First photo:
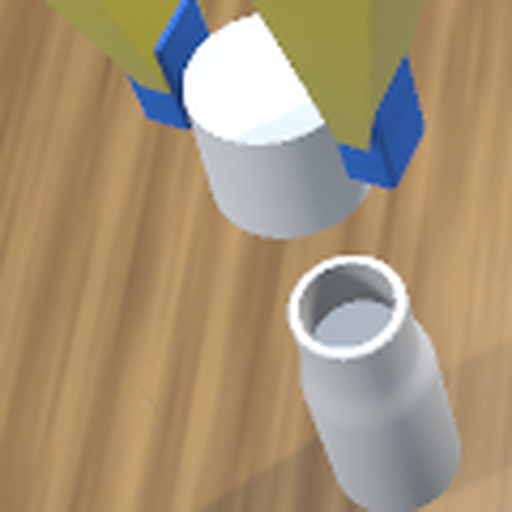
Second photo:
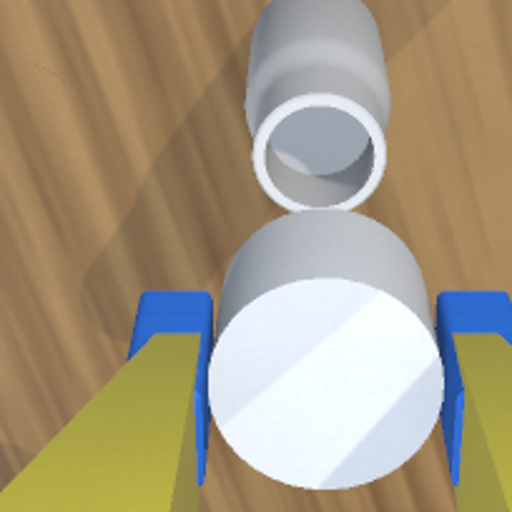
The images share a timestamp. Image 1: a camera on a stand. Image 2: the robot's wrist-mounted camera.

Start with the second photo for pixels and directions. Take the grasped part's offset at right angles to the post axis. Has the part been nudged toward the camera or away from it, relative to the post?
Away from it

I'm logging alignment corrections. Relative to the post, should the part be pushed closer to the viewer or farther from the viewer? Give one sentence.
It should be pushed closer to the viewer.

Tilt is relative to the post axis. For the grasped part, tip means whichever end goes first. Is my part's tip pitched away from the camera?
Yes.

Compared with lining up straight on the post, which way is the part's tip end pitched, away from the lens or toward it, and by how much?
Away from the lens, 5°
